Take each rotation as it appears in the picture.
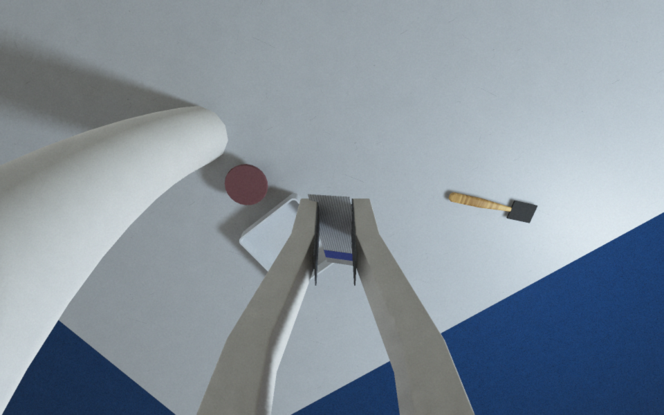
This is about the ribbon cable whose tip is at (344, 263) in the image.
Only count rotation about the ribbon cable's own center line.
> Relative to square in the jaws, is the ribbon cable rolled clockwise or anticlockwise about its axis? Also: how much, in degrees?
clockwise, 19.0°

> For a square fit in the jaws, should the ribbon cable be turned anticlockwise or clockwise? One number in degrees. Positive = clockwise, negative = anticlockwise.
-19.0
